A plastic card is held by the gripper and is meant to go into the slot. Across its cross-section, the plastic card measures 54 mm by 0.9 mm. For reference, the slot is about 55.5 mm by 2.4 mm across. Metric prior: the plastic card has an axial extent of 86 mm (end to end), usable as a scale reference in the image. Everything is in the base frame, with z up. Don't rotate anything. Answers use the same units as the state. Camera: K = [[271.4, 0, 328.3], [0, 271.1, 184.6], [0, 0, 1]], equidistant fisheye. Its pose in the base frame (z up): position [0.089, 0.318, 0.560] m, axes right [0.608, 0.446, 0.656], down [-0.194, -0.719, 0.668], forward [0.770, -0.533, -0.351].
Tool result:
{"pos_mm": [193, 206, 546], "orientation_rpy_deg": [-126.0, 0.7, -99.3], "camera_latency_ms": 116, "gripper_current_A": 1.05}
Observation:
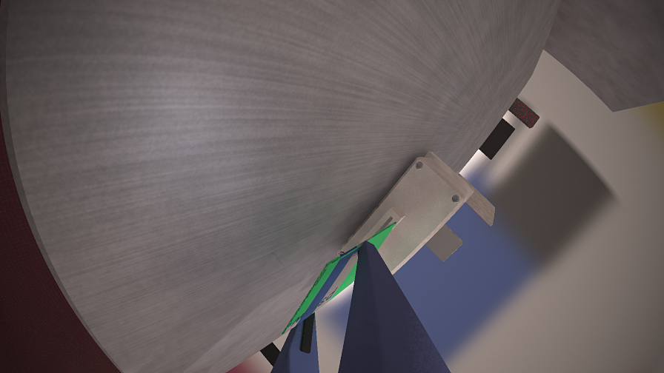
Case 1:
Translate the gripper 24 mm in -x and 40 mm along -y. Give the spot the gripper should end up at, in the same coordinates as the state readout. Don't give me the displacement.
[169, 166, 546]
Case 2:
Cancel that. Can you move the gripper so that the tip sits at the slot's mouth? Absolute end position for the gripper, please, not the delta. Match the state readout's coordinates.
[201, 201, 537]
